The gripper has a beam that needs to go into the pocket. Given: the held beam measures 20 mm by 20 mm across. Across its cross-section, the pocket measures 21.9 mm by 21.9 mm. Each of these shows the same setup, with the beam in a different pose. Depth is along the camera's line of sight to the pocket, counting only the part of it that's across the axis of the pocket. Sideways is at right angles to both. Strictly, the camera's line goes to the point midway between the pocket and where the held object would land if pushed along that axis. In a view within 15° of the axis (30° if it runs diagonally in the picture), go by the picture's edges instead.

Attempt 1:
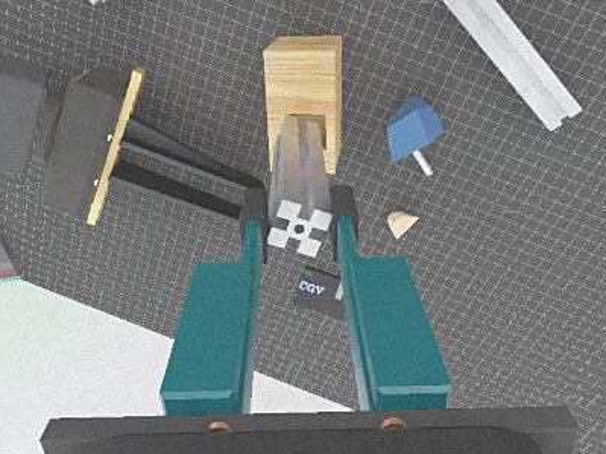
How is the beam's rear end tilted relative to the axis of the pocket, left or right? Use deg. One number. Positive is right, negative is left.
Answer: 9
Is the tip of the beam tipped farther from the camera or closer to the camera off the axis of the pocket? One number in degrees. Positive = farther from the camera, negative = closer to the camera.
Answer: 4
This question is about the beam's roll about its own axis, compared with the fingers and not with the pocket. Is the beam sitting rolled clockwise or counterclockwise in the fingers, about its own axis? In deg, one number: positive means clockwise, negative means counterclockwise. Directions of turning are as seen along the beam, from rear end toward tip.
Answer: 21
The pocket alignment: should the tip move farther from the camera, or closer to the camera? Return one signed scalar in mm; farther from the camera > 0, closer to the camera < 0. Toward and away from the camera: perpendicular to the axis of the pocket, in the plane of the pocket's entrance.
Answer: 1
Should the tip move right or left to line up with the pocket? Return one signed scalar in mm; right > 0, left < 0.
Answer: 5
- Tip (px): (296,135)

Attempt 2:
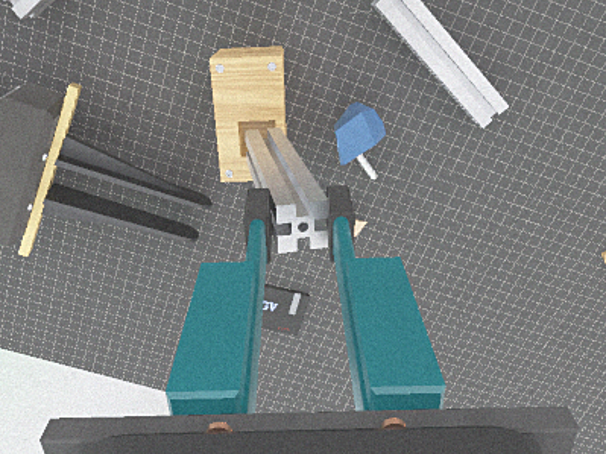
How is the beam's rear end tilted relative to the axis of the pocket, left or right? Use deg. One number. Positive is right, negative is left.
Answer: 11
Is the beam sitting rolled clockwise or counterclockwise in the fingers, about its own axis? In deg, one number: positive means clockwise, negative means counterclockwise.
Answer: 0
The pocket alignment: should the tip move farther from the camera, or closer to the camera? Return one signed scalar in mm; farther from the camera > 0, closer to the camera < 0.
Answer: 0
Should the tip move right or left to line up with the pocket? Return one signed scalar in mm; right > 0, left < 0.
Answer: -4
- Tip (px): (263,145)

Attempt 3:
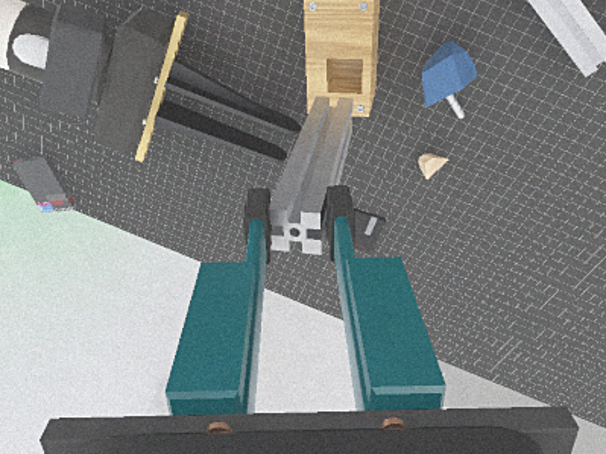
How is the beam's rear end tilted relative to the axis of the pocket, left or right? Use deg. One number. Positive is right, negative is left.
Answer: 1
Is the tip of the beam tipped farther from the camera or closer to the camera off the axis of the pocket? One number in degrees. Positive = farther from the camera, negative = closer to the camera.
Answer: 0
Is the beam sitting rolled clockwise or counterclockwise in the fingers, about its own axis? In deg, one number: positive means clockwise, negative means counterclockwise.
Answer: -1
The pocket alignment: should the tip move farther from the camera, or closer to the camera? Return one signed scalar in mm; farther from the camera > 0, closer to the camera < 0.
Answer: -4
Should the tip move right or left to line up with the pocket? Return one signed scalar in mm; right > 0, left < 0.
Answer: -2
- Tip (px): (334,114)

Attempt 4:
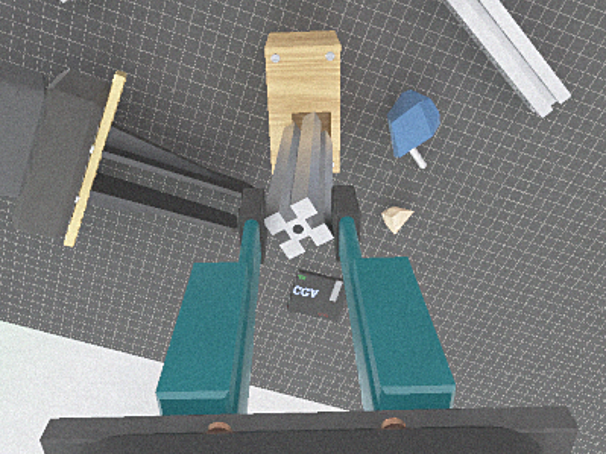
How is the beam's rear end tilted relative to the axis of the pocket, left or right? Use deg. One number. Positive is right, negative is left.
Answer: -3
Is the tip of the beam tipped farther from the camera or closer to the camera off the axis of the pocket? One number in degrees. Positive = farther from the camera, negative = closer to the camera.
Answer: 0
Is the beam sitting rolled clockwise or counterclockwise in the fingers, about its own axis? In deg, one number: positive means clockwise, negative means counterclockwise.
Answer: -29
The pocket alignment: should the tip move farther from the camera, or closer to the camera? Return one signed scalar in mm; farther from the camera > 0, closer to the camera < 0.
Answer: -1
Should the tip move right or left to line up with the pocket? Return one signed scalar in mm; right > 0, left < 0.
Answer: 2
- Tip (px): (308,134)

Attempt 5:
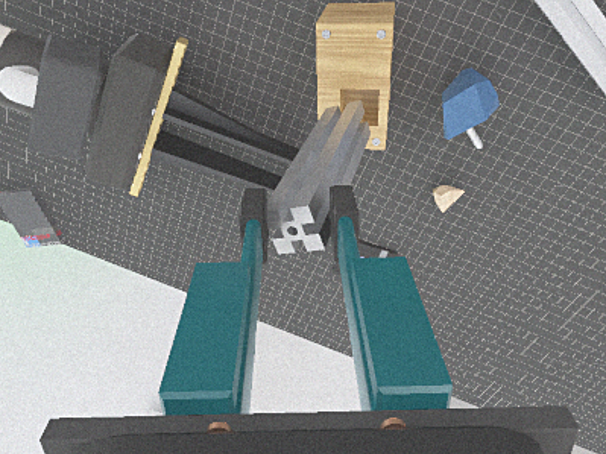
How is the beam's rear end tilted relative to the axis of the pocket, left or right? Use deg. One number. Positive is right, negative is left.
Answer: -6
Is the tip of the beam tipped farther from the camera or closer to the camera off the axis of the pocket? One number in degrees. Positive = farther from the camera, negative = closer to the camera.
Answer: -1
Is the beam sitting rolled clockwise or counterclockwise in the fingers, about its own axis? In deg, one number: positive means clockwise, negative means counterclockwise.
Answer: -18
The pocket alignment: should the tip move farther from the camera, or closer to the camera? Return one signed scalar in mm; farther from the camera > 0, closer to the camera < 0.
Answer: -2
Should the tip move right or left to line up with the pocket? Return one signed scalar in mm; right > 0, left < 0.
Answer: 4
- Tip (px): (348,120)

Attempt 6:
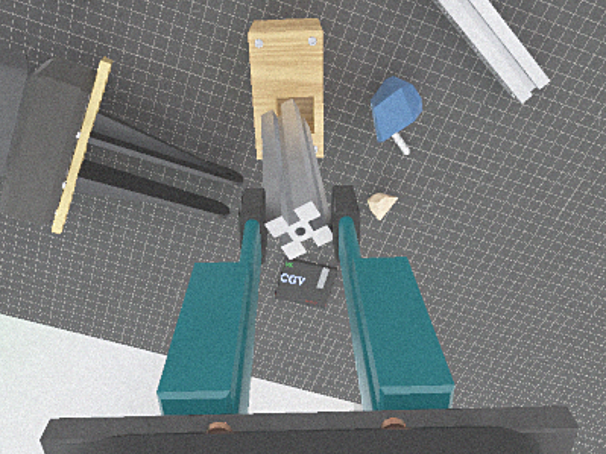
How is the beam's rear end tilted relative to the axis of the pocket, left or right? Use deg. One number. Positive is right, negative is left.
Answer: 4
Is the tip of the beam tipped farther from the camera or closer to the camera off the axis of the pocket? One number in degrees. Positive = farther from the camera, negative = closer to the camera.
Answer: -5
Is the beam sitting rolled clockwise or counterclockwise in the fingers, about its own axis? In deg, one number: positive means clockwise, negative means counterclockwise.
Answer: -27
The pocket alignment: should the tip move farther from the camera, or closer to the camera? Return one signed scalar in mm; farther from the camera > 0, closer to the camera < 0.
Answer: 0
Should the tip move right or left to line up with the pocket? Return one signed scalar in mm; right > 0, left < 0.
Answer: 6
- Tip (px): (285,121)

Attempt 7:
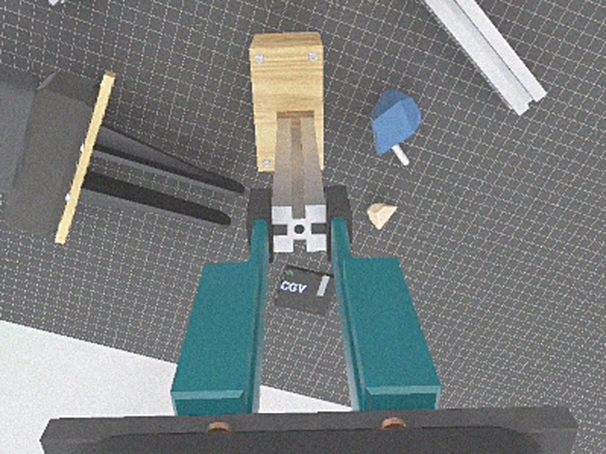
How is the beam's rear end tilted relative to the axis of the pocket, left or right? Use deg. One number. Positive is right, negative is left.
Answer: 0
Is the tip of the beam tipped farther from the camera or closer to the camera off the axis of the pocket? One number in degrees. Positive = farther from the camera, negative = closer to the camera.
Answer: 0
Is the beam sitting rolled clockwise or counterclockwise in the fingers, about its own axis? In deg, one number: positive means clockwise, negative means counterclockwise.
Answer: 0
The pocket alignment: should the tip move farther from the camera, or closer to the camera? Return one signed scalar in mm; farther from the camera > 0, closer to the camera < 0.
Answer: 0
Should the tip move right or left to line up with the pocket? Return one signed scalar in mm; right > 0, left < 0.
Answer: 0
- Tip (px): (296,135)

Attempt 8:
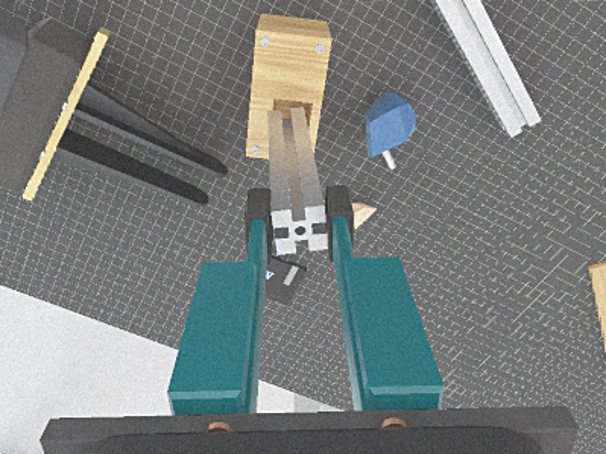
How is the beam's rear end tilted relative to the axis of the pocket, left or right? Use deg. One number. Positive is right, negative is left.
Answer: 3
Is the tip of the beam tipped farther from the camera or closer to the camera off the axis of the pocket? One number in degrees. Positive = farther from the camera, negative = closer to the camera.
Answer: 0
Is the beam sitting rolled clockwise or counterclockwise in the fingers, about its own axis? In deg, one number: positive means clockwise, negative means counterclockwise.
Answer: -4
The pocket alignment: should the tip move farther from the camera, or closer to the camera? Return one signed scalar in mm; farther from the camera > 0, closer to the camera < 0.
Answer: -2
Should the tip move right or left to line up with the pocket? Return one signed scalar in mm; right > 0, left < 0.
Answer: 2
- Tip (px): (287,125)
